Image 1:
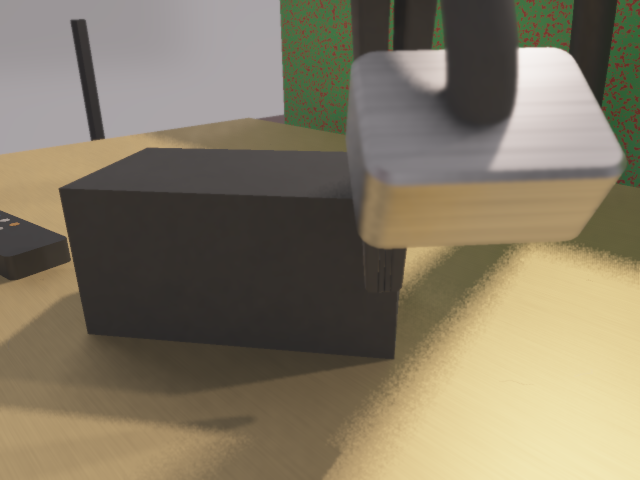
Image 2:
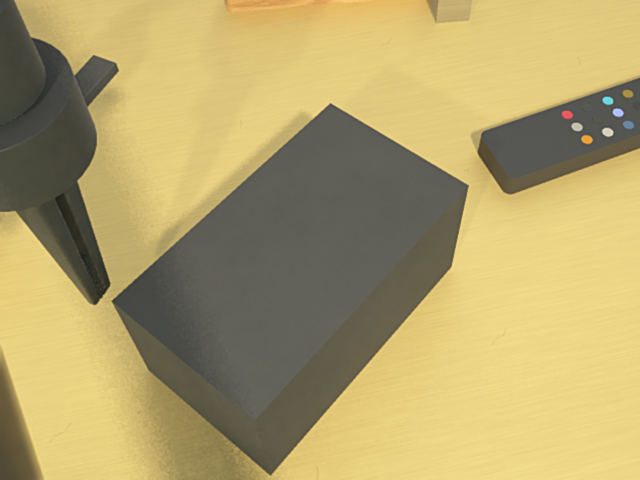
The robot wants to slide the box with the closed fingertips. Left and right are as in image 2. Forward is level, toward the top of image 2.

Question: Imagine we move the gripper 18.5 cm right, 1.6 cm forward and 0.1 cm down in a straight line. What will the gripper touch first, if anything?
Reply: The box
